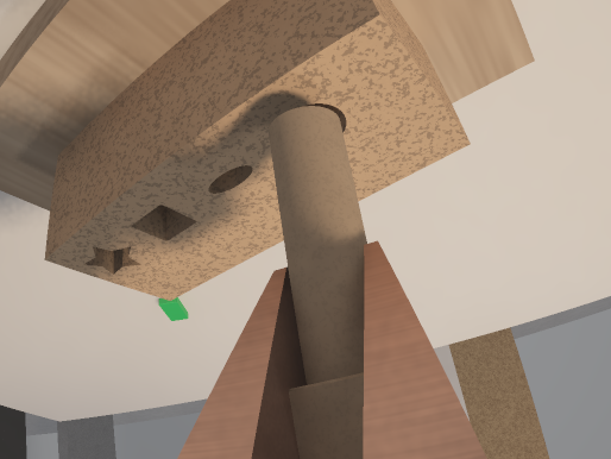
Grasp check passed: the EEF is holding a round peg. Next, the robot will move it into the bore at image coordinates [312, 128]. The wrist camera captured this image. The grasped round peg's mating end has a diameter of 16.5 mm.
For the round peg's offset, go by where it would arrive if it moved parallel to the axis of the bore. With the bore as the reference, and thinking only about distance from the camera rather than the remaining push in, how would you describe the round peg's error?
Closer to the camera than the target
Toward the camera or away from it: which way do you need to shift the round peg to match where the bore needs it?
Away
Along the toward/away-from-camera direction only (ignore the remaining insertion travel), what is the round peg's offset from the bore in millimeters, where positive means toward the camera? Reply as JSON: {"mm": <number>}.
{"mm": 11.0}
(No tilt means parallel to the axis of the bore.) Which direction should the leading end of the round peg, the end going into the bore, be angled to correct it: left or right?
left
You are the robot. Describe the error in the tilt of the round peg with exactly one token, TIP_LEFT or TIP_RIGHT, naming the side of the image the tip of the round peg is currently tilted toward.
TIP_RIGHT
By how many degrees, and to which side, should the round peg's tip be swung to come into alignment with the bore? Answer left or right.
2 degrees, left
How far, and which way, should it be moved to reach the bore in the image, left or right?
2.0 mm right
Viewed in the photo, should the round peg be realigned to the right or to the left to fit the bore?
Right
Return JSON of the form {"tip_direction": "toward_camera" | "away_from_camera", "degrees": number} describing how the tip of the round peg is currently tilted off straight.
{"tip_direction": "toward_camera", "degrees": 7}
